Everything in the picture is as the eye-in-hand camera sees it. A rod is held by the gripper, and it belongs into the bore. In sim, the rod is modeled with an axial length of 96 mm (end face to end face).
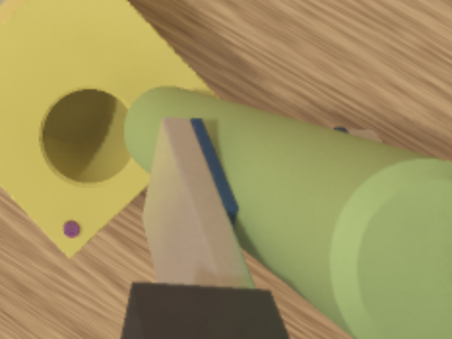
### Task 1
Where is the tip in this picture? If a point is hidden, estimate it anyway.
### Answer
(166, 130)

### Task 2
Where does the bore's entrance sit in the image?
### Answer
(90, 137)

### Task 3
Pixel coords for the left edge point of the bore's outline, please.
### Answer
(42, 137)

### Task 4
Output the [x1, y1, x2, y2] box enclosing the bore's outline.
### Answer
[43, 90, 136, 184]

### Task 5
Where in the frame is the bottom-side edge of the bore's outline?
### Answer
(90, 184)

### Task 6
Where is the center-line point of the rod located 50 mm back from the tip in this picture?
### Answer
(252, 174)

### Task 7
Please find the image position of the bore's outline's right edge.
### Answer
(137, 136)

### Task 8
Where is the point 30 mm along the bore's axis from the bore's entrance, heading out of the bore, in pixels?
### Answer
(112, 174)

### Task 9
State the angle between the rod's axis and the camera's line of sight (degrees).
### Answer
17°

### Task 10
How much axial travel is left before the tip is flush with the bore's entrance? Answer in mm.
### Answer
13.0 mm

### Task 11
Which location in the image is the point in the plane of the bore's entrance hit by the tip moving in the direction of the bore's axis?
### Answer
(153, 117)

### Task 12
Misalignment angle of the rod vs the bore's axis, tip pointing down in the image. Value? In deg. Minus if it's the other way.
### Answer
6

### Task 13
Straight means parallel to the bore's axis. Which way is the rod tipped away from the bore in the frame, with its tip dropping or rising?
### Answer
dropping

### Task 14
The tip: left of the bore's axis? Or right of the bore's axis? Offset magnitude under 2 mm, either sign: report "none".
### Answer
Right

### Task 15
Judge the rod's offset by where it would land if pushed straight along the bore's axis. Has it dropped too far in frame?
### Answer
No

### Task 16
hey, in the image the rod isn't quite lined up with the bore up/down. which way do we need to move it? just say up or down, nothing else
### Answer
down

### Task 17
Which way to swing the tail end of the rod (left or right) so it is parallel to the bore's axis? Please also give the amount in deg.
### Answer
Left, 1°

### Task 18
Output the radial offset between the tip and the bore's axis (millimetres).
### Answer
16.2 mm
